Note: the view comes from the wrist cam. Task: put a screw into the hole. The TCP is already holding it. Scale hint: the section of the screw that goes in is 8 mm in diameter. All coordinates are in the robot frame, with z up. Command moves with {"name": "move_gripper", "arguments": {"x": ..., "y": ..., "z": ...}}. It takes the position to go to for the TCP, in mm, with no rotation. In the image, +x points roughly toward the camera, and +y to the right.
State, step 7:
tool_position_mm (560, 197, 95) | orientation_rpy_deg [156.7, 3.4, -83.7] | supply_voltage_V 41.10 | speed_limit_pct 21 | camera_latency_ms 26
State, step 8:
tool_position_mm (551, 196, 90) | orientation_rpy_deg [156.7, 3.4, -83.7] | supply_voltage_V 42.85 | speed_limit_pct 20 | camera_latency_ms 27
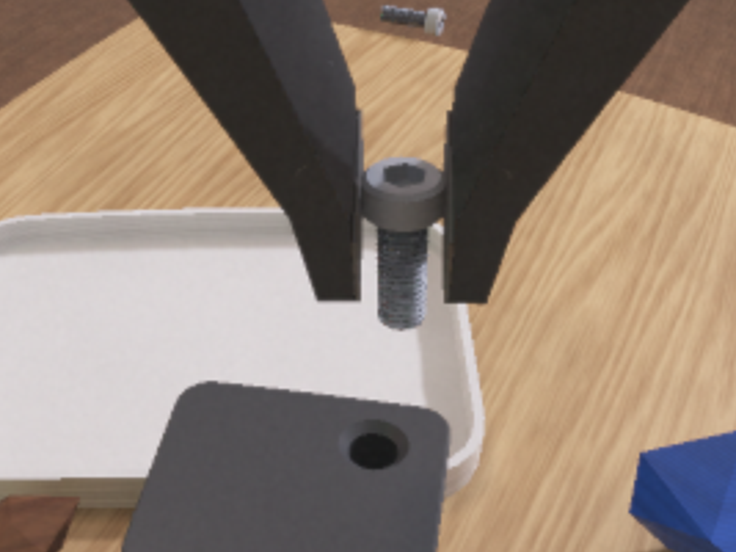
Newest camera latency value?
27 ms

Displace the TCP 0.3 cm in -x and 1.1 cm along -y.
{"name": "move_gripper", "arguments": {"x": 548, "y": 185, "z": 90}}
